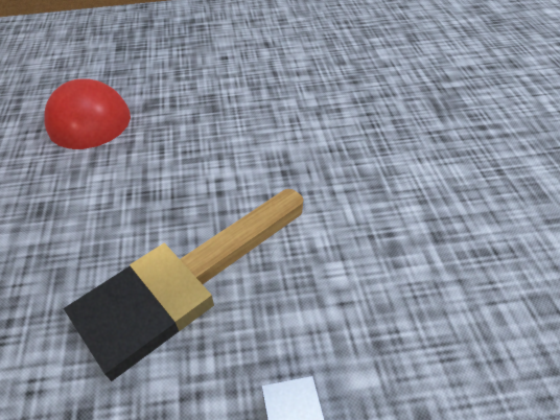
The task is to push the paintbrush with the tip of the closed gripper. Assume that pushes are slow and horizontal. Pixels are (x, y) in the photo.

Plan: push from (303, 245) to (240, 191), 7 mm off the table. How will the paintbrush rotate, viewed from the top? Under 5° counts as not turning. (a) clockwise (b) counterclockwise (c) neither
b
